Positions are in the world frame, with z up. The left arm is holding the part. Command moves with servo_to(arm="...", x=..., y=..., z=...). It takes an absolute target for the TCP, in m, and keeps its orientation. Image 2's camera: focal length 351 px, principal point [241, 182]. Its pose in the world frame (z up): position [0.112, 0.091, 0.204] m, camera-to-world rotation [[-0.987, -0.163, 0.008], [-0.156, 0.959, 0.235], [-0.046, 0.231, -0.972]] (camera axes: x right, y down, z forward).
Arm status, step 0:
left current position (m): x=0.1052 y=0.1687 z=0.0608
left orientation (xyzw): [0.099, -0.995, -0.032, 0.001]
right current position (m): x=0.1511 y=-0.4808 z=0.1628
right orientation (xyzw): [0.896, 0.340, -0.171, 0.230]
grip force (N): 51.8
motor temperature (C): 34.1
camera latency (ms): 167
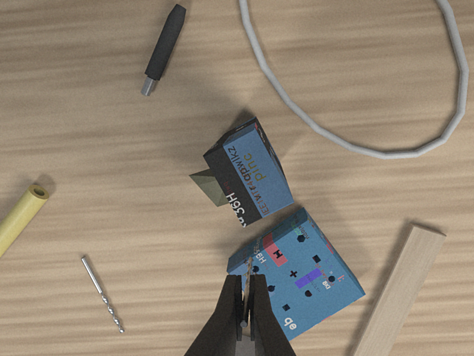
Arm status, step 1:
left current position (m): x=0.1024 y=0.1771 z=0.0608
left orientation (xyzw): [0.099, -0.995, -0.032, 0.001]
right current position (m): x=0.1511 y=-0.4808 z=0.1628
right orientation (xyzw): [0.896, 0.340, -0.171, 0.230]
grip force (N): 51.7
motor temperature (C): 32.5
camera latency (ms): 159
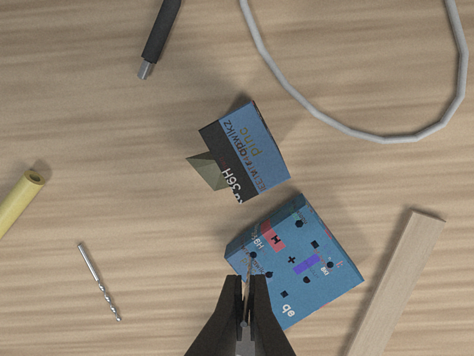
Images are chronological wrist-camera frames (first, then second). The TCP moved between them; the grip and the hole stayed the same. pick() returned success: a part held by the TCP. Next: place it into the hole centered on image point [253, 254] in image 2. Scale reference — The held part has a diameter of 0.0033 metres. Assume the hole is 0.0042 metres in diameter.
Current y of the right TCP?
-0.4808 m
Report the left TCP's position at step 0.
x=0.1052 y=0.1687 z=0.0608
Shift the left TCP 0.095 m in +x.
servo_to(arm="left", x=0.1974, y=0.1771, z=0.0608)
